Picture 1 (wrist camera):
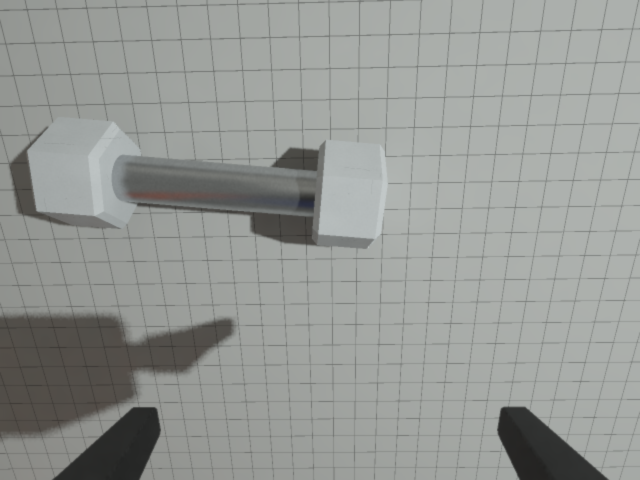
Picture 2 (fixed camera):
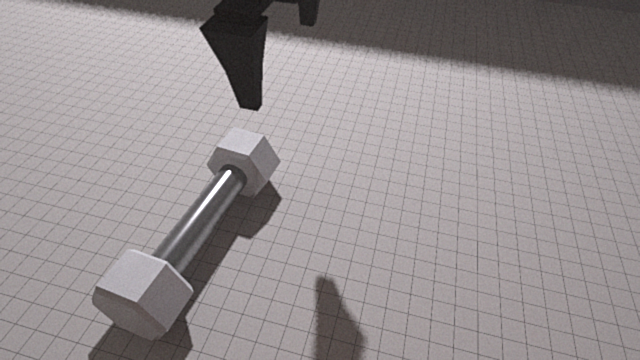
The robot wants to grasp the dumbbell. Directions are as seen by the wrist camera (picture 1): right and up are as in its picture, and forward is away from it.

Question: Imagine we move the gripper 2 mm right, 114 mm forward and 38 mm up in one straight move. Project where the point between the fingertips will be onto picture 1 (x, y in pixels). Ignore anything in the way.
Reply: [326, 264]

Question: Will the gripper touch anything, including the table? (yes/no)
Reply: no

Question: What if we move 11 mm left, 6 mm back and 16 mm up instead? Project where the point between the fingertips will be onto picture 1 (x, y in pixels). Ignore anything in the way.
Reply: [289, 372]

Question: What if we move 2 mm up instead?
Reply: [326, 413]

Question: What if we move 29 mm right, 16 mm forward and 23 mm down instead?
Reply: [413, 464]

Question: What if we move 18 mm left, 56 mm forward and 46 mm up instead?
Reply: [283, 255]
